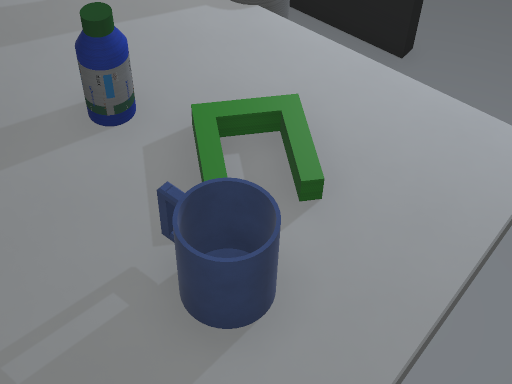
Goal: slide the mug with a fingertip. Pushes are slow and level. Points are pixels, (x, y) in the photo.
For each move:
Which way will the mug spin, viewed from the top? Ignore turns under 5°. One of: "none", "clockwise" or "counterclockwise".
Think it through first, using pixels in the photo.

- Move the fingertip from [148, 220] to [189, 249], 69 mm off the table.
Center of mass: [221, 255]
Looking along the push, its line passes 28 mm right of the center of mass.
Pushing on the right turns it counterclockwise.
Answer: counterclockwise
